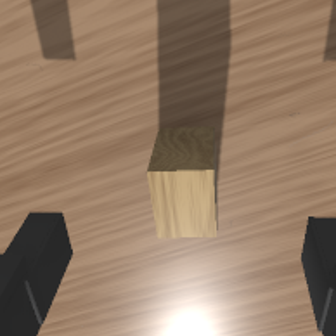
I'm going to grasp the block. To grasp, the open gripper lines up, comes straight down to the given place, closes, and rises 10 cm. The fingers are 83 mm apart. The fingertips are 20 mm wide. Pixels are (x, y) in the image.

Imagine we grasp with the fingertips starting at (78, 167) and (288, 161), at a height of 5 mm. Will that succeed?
Yes.
